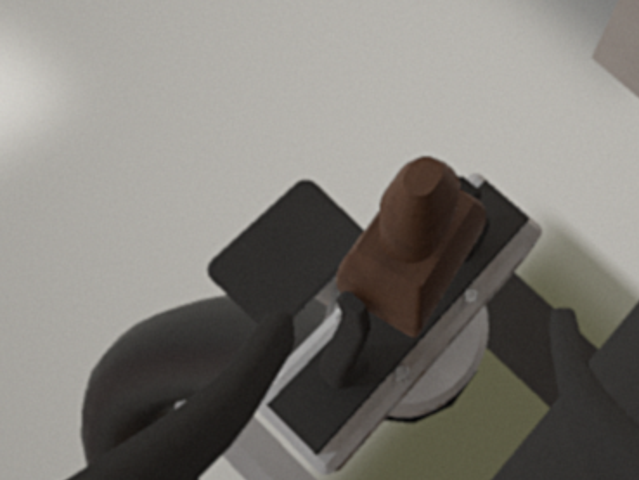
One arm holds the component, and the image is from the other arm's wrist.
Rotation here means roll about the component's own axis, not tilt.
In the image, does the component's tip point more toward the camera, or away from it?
toward

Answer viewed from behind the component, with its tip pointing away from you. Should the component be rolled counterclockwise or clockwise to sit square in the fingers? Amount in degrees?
counterclockwise, 12 deg

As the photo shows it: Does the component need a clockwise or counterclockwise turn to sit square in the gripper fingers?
clockwise
